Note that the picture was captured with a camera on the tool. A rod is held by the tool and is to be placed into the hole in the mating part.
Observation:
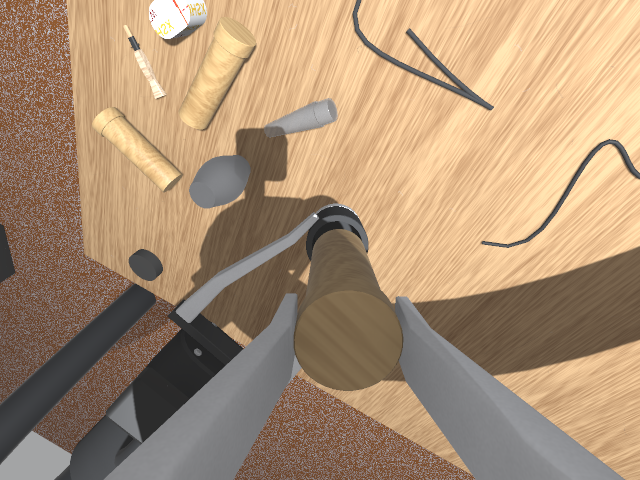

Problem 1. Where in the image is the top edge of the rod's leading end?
(339, 229)
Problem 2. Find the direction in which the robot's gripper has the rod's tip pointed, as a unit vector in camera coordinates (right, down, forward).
[0.02, -0.23, 0.97]
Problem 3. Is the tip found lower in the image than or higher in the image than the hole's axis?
higher
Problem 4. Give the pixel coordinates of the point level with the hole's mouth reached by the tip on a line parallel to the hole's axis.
(337, 241)
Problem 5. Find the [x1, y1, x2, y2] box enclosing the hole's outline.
[312, 221, 362, 269]
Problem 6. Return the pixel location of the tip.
(338, 255)
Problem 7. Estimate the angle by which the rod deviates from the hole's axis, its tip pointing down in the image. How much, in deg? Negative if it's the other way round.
0
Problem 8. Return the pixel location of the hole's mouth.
(337, 245)
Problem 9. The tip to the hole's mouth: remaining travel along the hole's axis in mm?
Hard to tell when looking along the axis: roughly 21 to 46 mm. A side view would help.
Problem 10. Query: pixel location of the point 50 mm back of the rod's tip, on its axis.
(342, 287)
